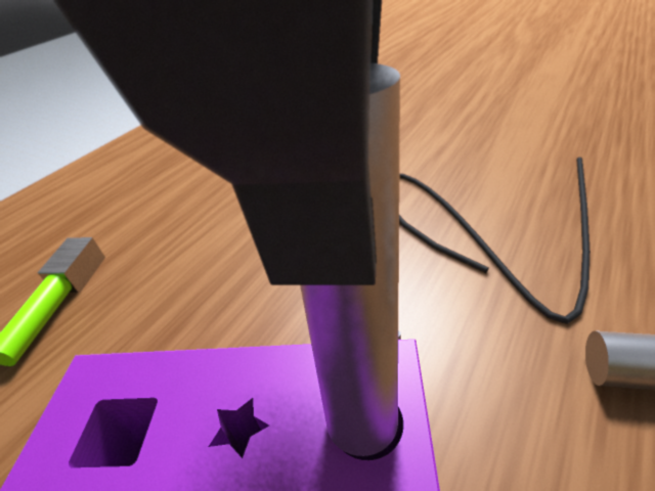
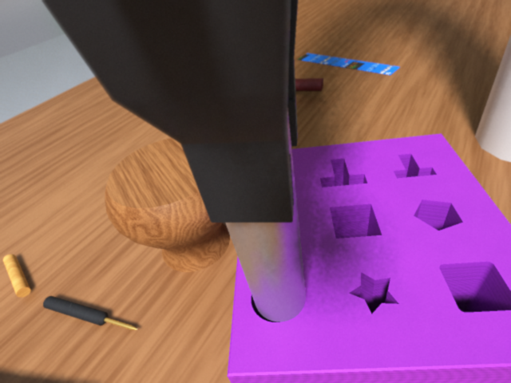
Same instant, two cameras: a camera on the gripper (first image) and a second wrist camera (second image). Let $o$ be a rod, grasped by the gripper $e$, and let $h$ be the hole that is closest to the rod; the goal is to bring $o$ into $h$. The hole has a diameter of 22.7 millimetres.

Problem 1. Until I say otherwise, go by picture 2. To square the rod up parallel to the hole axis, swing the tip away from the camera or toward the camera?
Toward
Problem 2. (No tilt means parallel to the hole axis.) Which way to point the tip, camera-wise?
Toward the camera.
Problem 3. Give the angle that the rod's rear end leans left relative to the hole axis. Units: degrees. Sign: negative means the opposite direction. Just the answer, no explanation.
1.3
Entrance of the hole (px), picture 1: (367, 422)
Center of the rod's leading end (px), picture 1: (361, 420)
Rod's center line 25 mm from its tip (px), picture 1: (357, 370)
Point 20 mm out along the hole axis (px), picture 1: (363, 389)
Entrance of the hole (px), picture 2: (276, 297)
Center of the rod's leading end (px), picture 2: (280, 296)
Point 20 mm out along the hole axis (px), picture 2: (271, 270)
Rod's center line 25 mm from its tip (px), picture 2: (273, 266)
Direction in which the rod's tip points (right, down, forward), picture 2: [0.14, 0.68, 0.72]
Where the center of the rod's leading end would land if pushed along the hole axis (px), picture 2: (280, 297)
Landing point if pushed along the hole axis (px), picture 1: (362, 421)
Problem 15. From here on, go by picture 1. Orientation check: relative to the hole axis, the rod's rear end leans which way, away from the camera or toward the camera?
Away
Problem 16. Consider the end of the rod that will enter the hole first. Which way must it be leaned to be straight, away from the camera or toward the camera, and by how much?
Away from the camera, 4.8°
